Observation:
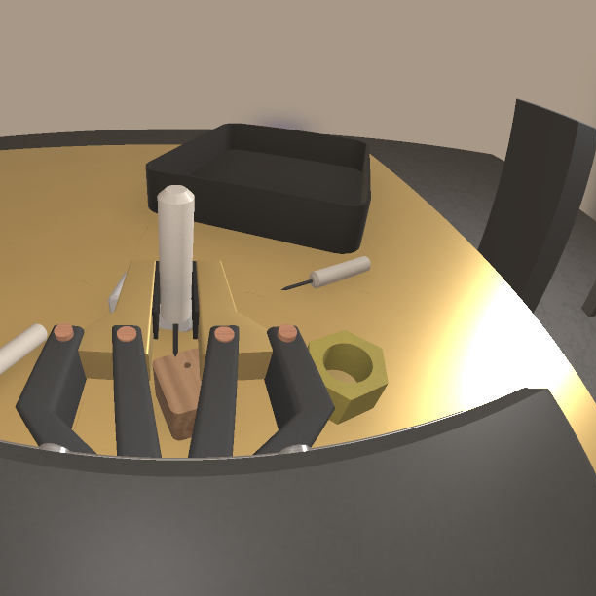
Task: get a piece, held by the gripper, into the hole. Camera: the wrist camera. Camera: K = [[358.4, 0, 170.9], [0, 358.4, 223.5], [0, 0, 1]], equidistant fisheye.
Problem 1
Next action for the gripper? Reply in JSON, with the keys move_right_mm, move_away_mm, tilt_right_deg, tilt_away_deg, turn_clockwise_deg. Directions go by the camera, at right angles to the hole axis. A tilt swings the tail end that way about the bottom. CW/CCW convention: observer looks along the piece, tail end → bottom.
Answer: {"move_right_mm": 4.1, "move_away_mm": -3.0, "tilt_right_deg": -1, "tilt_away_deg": 2, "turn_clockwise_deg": 0}
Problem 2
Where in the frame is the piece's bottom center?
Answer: (175, 356)
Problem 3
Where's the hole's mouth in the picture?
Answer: (186, 365)
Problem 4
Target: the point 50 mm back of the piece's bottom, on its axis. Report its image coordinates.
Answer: (175, 242)
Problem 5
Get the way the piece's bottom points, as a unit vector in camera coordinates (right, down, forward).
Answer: [0.00, 0.87, 0.50]
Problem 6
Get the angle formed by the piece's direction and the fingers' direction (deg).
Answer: 90°
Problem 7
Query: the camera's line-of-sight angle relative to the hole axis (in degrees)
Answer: 40°
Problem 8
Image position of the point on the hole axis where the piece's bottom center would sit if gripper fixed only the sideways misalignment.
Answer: (186, 362)
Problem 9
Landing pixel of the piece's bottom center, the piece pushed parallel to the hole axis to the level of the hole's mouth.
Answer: (175, 359)
